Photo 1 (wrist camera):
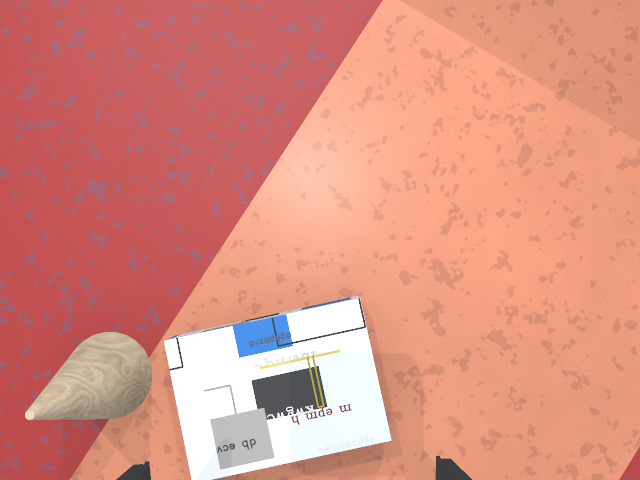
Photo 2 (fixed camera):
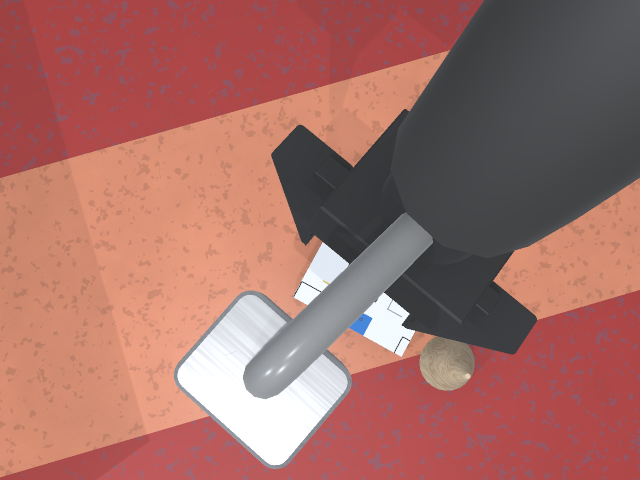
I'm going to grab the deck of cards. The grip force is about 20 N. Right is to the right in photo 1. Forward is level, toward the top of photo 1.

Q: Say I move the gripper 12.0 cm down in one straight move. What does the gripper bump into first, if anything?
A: The deck of cards

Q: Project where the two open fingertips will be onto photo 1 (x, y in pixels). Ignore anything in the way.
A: [237, 376] and [383, 373]

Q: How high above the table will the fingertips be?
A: 0.1 cm

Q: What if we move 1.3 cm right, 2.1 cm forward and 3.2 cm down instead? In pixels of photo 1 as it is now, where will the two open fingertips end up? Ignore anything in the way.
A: [229, 367] and [455, 363]

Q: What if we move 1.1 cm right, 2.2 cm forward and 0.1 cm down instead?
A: [198, 391] and [478, 385]
